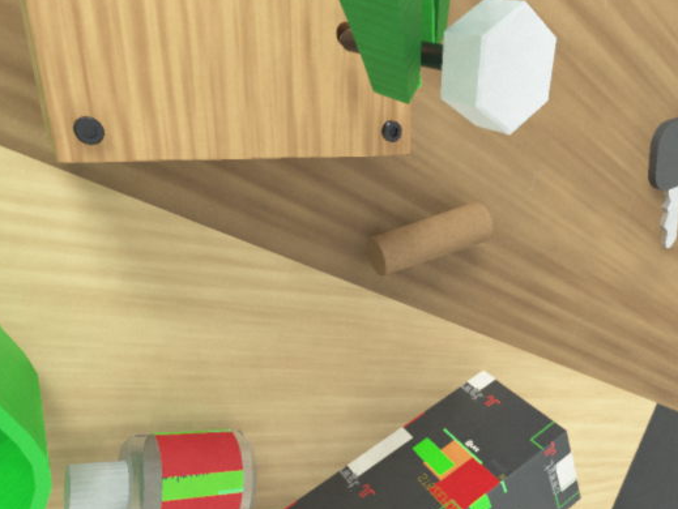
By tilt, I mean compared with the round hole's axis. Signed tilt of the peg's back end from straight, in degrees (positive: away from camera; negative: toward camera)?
+8°
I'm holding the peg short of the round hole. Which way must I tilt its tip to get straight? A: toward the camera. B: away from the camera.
B
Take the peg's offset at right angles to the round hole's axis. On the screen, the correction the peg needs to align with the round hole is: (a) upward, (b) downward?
(a) upward
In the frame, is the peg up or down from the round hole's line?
It's down from the line in the frame.
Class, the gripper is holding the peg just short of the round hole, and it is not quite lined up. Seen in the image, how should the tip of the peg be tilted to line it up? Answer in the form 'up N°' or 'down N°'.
down 4°
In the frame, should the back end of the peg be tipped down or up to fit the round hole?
up
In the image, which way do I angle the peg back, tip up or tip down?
Tip down
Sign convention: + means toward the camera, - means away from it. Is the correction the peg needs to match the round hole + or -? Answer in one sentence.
The correction is -.
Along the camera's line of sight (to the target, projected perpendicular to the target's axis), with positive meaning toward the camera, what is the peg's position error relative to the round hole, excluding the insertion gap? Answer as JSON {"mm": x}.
{"mm": 2.2}
